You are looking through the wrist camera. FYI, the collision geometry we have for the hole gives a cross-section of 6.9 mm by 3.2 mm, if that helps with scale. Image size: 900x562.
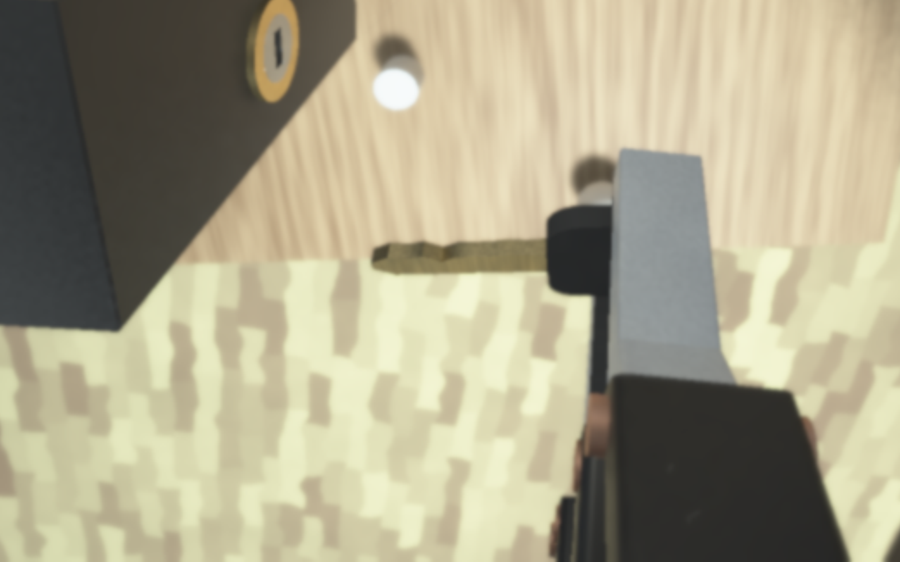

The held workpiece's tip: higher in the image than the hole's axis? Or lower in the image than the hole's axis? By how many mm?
33 mm lower
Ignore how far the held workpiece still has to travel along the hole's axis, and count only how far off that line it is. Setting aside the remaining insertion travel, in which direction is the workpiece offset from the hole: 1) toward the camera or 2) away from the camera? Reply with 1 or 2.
1
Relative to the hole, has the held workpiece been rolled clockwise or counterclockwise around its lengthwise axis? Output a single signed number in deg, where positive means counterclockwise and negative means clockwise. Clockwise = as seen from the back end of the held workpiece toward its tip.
25.1
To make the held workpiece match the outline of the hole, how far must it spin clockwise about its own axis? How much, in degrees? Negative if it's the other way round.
25.1
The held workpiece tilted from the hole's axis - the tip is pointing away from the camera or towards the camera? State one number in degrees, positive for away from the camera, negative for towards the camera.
2.8
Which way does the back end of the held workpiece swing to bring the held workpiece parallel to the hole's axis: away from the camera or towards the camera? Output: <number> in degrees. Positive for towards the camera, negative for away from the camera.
-2.8
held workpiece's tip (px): (373, 258)
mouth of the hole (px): (278, 48)
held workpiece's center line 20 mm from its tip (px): (505, 255)
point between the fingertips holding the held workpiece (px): (639, 226)
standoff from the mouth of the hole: 23 mm
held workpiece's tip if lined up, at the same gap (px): (411, 58)
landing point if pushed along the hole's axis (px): (216, 248)
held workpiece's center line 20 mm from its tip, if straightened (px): (504, 267)
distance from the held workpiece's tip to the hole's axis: 35 mm
